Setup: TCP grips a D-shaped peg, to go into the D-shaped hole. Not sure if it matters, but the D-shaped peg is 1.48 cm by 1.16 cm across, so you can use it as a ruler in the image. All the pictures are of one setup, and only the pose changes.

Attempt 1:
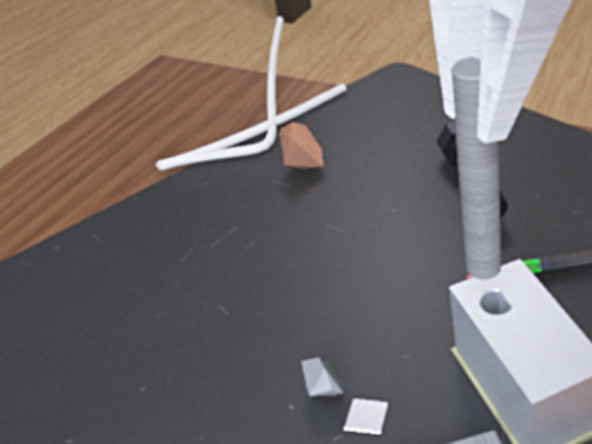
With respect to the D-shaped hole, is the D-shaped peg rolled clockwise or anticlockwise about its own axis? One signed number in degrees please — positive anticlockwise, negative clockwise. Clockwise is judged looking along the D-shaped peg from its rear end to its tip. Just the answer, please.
8
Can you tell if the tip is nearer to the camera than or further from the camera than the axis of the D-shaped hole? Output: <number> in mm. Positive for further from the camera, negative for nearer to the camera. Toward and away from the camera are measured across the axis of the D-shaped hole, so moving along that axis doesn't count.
-2.6
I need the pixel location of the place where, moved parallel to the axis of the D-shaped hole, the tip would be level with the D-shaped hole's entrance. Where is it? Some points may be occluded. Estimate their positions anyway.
(485, 306)
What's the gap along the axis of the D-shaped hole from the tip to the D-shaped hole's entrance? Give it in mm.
22.9 mm

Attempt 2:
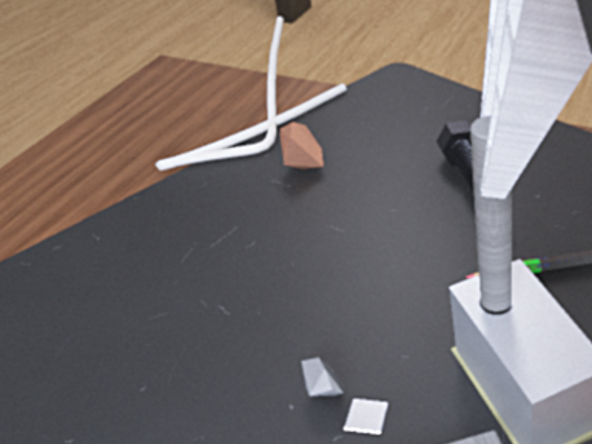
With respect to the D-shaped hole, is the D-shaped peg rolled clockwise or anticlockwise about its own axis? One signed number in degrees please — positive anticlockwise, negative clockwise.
0
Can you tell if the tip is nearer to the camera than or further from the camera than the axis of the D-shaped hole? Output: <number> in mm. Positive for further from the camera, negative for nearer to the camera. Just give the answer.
0.1
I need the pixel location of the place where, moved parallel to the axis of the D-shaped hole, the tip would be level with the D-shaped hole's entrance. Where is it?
(496, 301)
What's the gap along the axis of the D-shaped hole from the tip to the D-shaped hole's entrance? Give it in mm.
1.0 mm

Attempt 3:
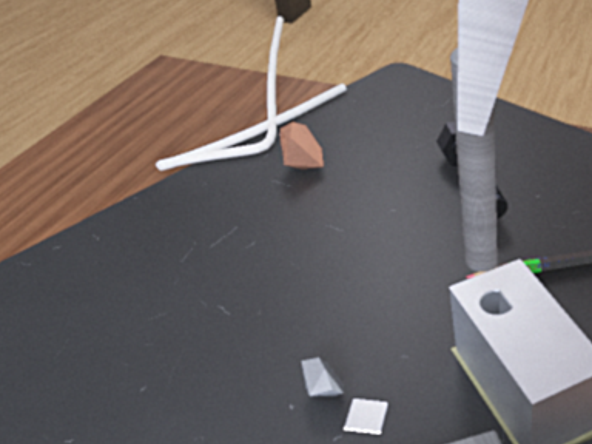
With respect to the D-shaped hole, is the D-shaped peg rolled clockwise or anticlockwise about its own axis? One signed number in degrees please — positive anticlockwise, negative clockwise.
-12
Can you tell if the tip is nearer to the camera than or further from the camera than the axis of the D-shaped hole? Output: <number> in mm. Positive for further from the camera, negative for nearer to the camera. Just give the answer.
-2.0
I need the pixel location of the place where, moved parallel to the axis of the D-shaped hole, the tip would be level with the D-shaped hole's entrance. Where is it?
(485, 305)
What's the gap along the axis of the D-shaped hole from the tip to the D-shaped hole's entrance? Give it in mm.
26.6 mm

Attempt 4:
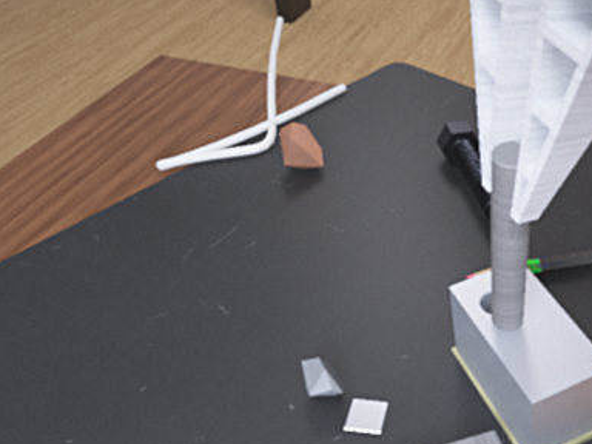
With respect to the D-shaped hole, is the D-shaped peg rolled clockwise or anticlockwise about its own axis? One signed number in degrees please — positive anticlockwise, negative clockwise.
0
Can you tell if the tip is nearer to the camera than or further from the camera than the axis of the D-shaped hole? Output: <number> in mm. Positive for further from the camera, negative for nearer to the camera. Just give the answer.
-10.9
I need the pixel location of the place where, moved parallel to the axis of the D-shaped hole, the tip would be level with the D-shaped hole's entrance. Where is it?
(508, 319)
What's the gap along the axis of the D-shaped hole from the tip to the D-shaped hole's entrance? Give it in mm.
0.5 mm

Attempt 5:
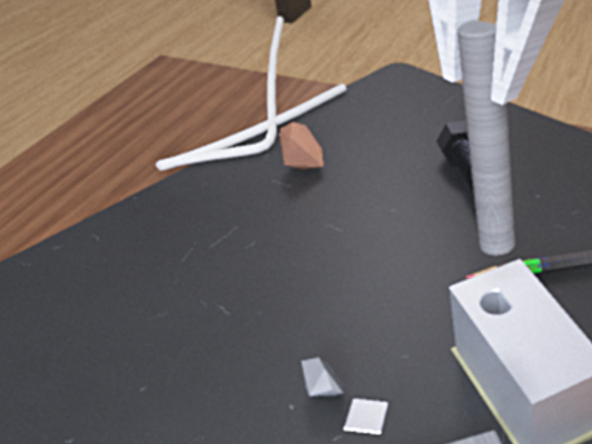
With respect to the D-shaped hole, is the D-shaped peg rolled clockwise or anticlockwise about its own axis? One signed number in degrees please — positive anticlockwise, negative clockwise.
22
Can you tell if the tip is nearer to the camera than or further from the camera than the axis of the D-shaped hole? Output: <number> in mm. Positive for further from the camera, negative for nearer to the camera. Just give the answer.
5.0
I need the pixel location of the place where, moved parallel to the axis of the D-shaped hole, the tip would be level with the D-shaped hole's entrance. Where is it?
(498, 294)
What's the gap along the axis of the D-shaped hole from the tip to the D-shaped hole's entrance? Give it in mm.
28.5 mm

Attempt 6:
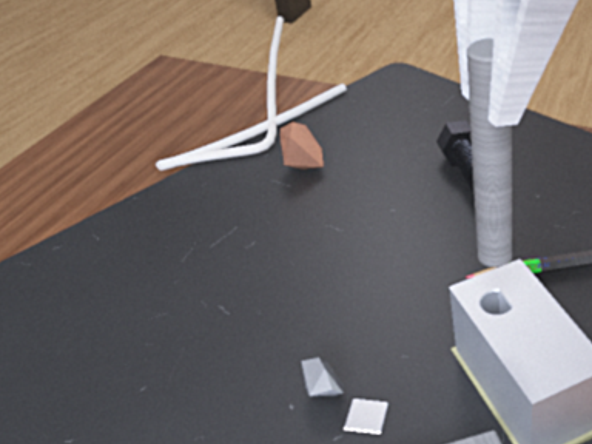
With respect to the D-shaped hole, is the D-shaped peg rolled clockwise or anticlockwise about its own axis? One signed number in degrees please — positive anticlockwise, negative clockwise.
0
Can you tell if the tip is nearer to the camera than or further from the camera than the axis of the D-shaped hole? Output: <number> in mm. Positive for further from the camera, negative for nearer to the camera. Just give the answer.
0.0
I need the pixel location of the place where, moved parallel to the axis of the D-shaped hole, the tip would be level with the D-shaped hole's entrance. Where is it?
(496, 302)
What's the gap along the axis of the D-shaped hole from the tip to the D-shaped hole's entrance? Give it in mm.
27.2 mm

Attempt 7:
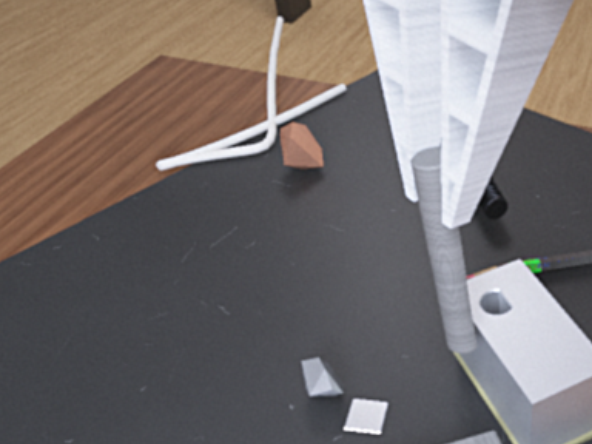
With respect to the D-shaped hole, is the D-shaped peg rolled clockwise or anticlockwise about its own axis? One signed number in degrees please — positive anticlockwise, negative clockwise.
-13
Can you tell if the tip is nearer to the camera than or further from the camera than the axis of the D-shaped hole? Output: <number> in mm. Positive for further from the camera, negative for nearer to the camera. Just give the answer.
-23.4
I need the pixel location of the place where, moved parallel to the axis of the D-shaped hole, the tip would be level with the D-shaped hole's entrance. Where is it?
(464, 343)
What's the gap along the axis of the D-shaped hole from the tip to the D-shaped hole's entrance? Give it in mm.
0.9 mm

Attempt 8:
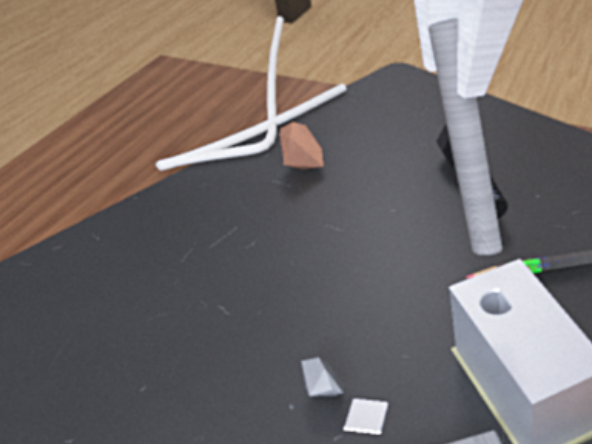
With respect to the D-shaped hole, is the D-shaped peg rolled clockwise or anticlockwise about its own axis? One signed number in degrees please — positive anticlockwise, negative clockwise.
-16
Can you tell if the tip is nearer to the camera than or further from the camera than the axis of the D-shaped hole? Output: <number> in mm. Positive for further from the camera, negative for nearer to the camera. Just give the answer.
4.4
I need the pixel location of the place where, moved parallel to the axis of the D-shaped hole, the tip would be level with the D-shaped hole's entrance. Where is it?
(491, 295)
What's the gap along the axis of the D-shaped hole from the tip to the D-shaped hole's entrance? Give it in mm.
28.0 mm
